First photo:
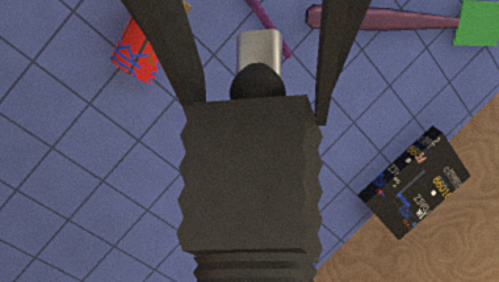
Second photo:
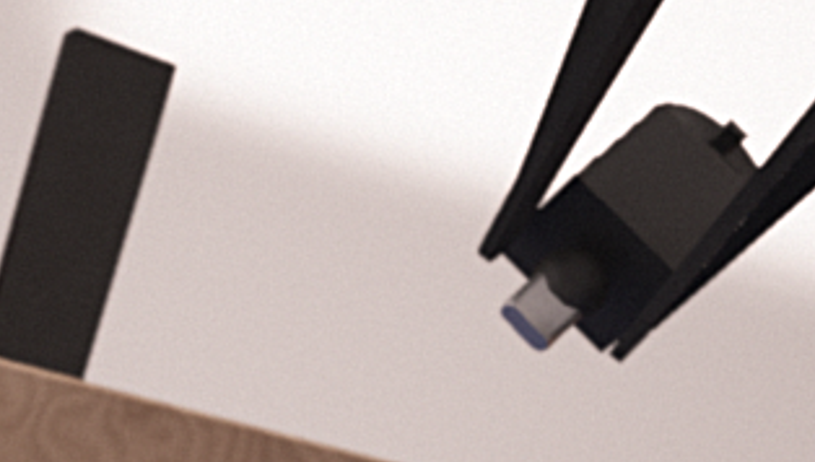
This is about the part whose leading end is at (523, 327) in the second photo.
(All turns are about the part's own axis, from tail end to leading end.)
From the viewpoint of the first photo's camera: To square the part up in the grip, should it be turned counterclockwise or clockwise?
Clockwise
